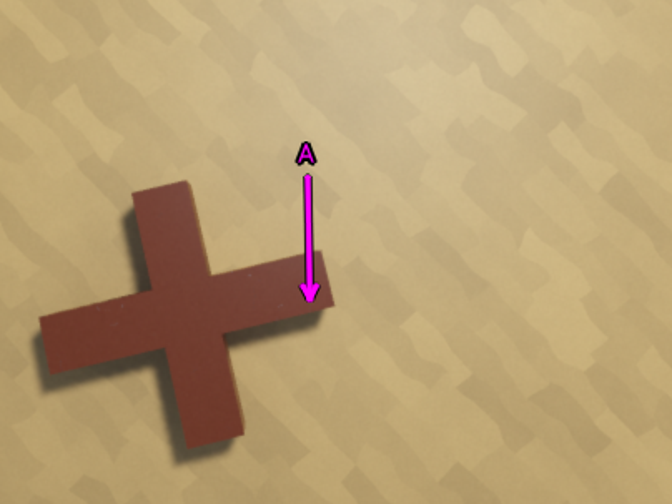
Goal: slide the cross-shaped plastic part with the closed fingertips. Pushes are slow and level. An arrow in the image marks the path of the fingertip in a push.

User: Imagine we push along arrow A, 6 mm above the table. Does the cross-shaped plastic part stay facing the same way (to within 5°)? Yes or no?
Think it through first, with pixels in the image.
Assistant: The push goes from [307, 177] to [309, 299].
In the image, it goes mostly down.
The center of mass is at [189, 309].
The push's line passes right of the center of mass.
Pushing down, right of the center of mass, turns it clockwise.
Answer: No
